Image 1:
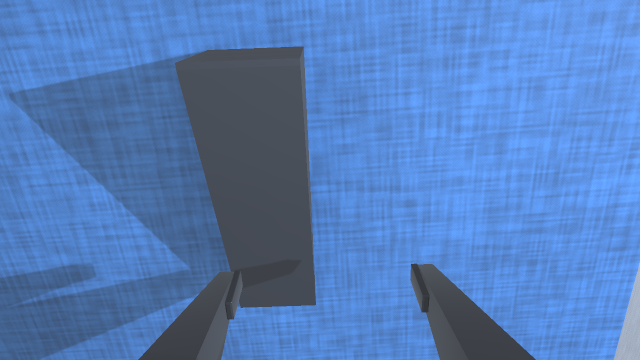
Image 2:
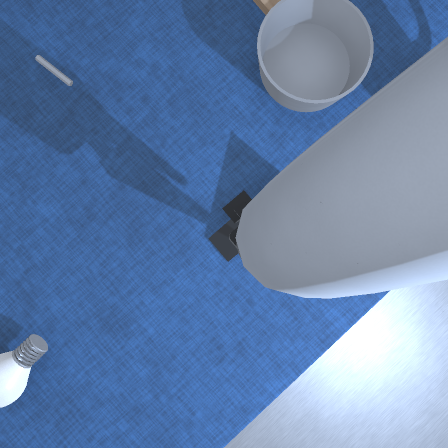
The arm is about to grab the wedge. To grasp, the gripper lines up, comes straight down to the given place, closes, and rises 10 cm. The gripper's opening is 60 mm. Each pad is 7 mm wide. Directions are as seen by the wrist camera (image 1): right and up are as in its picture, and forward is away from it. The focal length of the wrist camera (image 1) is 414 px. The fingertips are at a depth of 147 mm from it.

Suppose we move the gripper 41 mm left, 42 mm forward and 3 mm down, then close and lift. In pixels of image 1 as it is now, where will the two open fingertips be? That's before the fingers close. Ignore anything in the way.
(170, 262) and (300, 257)

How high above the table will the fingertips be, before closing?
0 mm

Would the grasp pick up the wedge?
No
